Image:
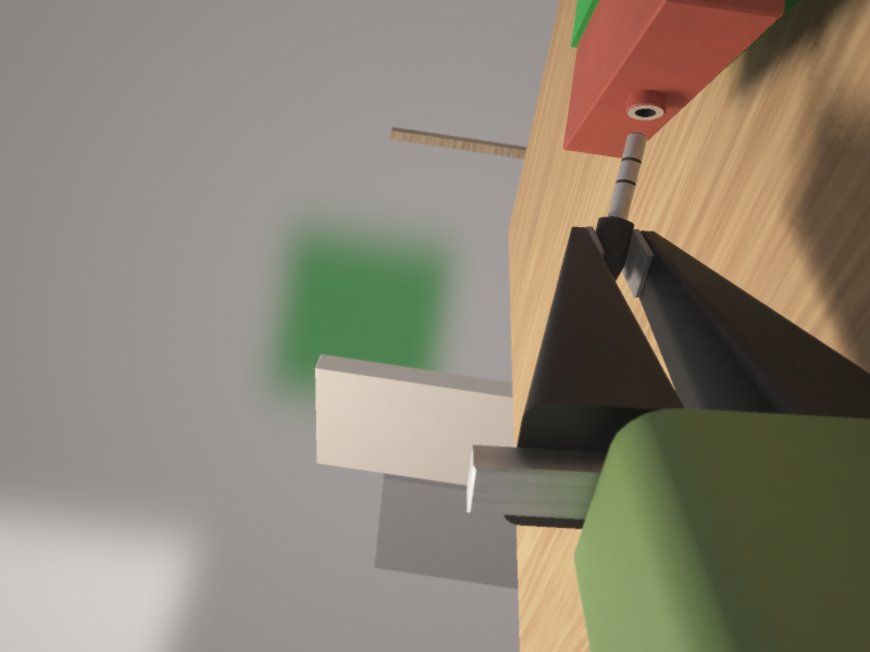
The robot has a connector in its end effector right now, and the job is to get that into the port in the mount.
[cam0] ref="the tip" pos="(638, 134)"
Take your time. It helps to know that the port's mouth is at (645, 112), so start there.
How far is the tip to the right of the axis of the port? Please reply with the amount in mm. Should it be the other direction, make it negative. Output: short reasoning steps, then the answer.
Tip at (638, 134), port at (645, 112)
Gap along the axis ≈ 5.7 mm
Pushed straight in, it lands at (640, 118)
Its miss has a component of 4.3 px to the left
Scale that way ≈ 3.23 px/mm
Offset = 4.3 / 3.23 = 1.3 mm
Answer: -1.3

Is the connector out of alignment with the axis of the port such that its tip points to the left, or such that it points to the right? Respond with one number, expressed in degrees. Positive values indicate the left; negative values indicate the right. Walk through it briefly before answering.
Tip at (638, 134)
30 mm back along its center line: (616, 222)
If it were straight, that would be at (625, 224)
The difference has a component of 9.5 px to the left
At about 3.18 px/mm, that's 9.5 / 3.18 = 3.0 mm
Its tail end leans asin(3.0 / 30) = 6° that way, so its tip points to the right
Answer: -6

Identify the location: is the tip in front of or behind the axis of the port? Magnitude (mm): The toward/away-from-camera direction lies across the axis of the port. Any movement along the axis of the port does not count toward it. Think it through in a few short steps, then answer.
Tip at (638, 134), port at (645, 112)
Gap along the axis ≈ 5.7 mm
Pushed straight in, it lands at (640, 118)
Its miss has a component of 5.5 px away from the viewer
Scale that way ≈ 1.32 px/mm
Offset = 5.5 / 1.32 = 4.2 mm
Answer: behind, 4.2 mm
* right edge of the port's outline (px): (656, 113)
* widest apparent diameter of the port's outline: 22 px
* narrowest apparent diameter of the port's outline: 9 px
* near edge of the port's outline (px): (646, 108)
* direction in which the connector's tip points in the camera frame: [0.25, -0.97, 0.03]
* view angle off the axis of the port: 66 degrees
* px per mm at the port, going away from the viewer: 1.4
